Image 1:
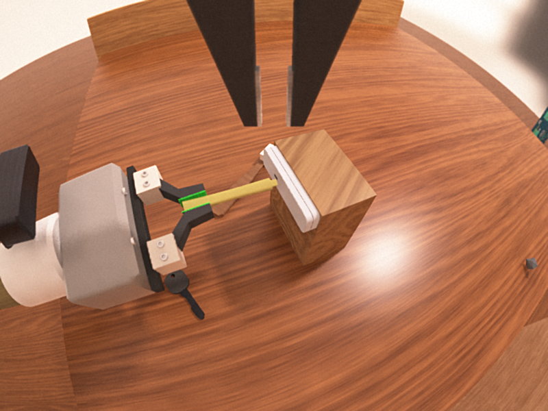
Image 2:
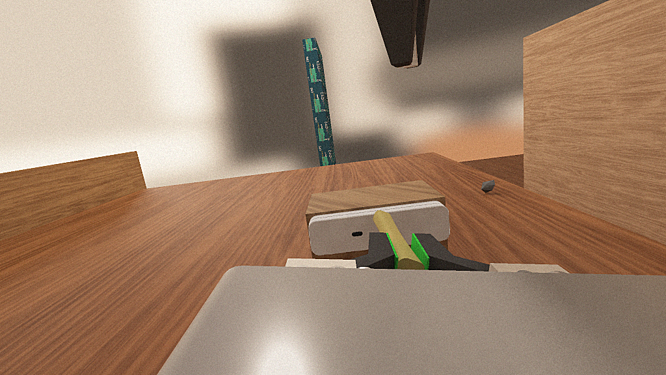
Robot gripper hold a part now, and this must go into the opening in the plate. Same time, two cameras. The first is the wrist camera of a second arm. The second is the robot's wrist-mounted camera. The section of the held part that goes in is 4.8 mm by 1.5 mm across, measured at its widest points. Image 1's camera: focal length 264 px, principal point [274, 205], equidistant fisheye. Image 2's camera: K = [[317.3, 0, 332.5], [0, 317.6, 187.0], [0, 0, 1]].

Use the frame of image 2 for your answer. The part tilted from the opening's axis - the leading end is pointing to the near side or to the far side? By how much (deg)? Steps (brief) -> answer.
Leading end at [380, 215]
50 mm back along its center line: [400, 252]
If it were straight, that would be at [401, 260]
The difference has a component of 7.6 px to the near side
At about 2.75 px/mm, that's 7.6 / 2.75 = 2.8 mm
Its back end leans asin(2.8 / 50) = 3° that way, so its leading end points to the far side
So: 3° to the far side
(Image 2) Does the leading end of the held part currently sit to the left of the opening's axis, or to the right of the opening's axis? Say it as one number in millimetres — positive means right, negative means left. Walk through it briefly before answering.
Leading end at [380, 215], opening at [357, 234]
Gap along the axis ≈ 5.6 mm
Pushed straight in, it lands at [379, 212]
Its miss has a component of 27.3 px right
Scale that way ≈ 1.95 px/mm
Offset = 27.3 / 1.95 = 14.0 mm
So: 14.0
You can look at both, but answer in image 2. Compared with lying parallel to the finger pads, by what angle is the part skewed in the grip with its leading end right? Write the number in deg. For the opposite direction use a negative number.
1
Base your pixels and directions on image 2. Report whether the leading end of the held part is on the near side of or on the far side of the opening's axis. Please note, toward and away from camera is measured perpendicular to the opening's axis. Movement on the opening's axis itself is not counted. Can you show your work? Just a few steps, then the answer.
Image 2: leading end at [380, 215], opening at [357, 234]
Image 1: leading end at [276, 182], opening at [275, 177]
Let g be the gap along the axis, d the offset away from image 2's camera, and s the offset to the right in image 2
s ≈ 14.0 mm
In image 2 it looks -6.9 mm out along the axis: 0.36 g + 0.93 d - 0.11 s = -6.9
In image 1 it looks 0.5 mm out along the axis: 0.95 g + 0.21 d - 0.23 s = 0.5
Solving: g = 5.7 mm, d = -8.0 mm
So: near side
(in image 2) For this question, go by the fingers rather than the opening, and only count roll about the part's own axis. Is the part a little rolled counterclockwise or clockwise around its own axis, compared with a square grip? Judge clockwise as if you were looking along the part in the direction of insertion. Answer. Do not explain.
clockwise
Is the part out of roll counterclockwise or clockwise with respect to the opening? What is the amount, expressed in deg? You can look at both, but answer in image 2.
27° clockwise
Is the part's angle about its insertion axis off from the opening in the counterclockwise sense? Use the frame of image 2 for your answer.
No.
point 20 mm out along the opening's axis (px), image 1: [250, 184]
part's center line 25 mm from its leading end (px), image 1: [242, 191]
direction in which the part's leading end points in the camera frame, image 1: [0.91, -0.28, 0.32]
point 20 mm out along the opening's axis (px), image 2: [360, 249]
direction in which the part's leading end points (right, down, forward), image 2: [0.02, -0.16, 0.99]
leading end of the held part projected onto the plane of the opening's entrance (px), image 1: [284, 179]
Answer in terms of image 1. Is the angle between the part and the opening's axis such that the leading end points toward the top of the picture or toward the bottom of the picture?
down
